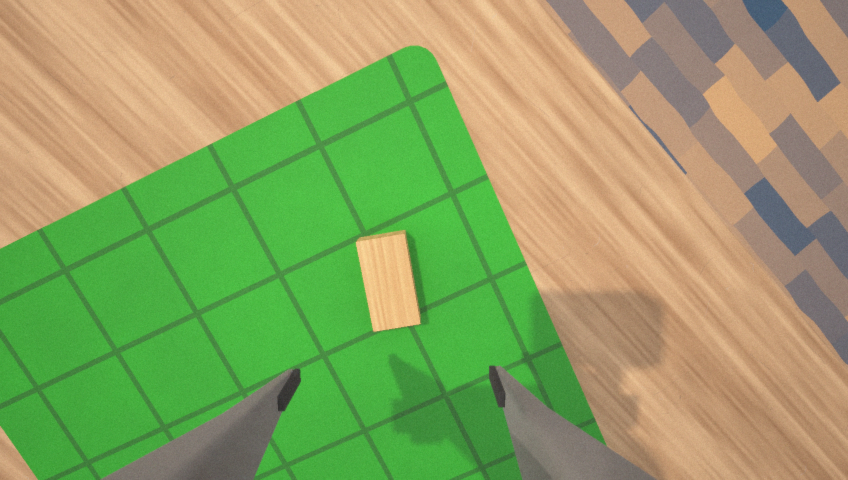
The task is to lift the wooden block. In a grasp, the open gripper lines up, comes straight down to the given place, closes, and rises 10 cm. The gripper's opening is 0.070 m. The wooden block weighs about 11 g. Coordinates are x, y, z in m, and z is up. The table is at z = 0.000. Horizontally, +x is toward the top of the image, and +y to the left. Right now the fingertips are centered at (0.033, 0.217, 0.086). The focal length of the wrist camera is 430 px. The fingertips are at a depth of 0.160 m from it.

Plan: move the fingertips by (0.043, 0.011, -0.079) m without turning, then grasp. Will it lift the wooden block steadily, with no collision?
No

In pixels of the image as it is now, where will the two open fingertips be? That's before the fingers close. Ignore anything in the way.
(316, 230) and (446, 228)
